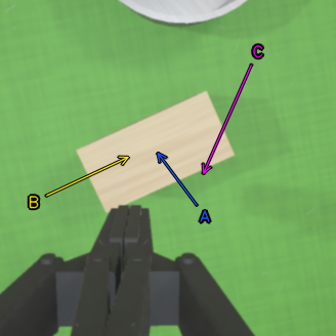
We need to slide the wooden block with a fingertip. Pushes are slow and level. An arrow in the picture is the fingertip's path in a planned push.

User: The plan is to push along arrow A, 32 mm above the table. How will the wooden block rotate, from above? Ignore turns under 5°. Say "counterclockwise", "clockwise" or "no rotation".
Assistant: no rotation
